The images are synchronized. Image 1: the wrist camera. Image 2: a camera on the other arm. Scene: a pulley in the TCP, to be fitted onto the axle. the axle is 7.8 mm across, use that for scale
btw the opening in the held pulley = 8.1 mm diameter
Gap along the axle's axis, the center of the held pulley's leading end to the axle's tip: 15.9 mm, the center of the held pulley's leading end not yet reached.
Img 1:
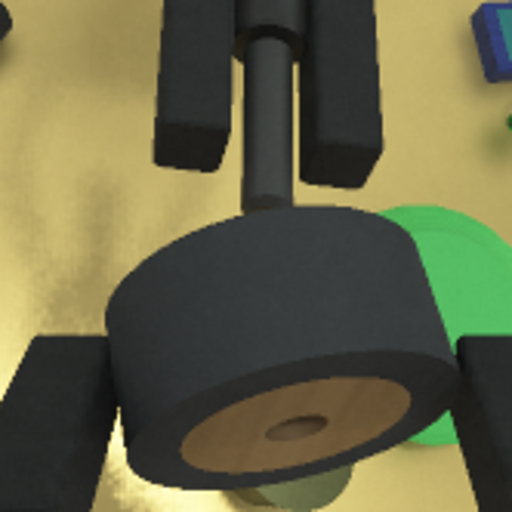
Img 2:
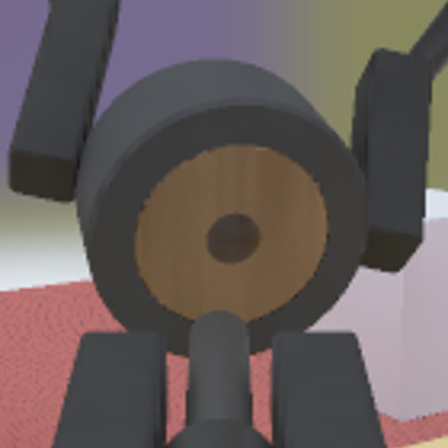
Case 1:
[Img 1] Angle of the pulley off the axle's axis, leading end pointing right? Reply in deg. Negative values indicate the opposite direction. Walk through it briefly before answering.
Leading end at (262, 291)
10 mm back along its center line: (279, 359)
If it were straight, that would be at (262, 361)
The difference has a component of 17.3 px right
At about 7.82 px/mm, that's 17.3 / 7.82 = 2.2 mm
Its tail end leans asin(2.2 / 10) = 13° that way, so its leading end points left
=> -13
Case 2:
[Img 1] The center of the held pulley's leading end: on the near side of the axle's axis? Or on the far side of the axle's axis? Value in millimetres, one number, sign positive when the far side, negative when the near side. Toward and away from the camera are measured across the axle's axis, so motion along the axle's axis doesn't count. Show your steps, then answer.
Img 1: leading end at (262, 291), axle at (267, 215)
Img 2: leading end at (233, 239), axle at (219, 332)
Let g be the gap along the axis, d the offset away from img 1's camera, and s the offset to the right in img 1
s ≈ -0.6 mm
In img 1 it looks 10.1 mm out along the axis: 0.86 g + 0.5 d = 10.1
In img 2 it looks 13.5 mm out along the axis: 0.46 g - 0.87 d + 0.18 s = 13.5
Solving: g = 15.9 mm, d = -7.2 mm
=> -7.2
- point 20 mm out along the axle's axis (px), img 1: (266, 341)
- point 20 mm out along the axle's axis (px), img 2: (219, 271)
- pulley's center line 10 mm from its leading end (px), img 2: (218, 210)
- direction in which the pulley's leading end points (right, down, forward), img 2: [0.21, 0.43, -0.88]
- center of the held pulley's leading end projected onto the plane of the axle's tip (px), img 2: (234, 284)
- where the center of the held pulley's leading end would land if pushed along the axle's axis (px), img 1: (263, 189)
